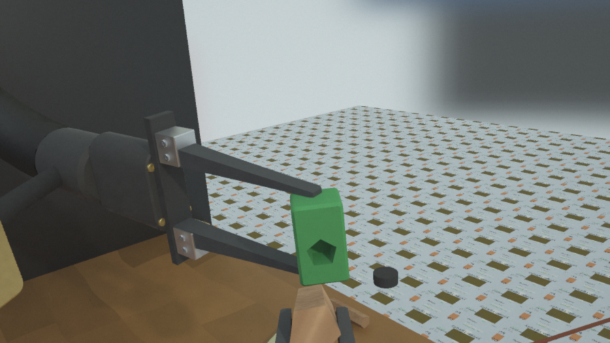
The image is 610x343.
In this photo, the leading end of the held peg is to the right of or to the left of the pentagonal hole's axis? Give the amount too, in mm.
6.2 mm left

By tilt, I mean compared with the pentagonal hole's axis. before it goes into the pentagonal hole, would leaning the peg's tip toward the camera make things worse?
no

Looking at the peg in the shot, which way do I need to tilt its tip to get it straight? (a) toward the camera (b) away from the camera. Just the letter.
a

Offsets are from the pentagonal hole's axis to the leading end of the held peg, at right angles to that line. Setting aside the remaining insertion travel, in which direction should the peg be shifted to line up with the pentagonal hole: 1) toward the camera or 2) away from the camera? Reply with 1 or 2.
2
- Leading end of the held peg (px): (312, 302)
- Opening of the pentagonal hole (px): (321, 253)
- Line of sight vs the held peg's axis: 8°
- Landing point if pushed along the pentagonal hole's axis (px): (305, 237)
